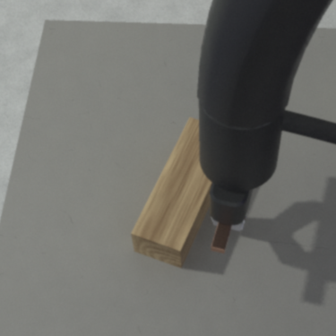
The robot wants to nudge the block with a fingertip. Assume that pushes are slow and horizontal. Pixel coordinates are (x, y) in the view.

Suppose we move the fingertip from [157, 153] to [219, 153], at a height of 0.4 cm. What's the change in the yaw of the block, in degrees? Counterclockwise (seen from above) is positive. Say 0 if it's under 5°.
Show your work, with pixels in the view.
In the view, it goes mostly right.
The center of mass is at [185, 190]. Projected to the push's height, it's at [186, 197].
The push's line passes above the center of mass.
Pushing right, above the center of mass, turns it clockwise.
Answer: -34
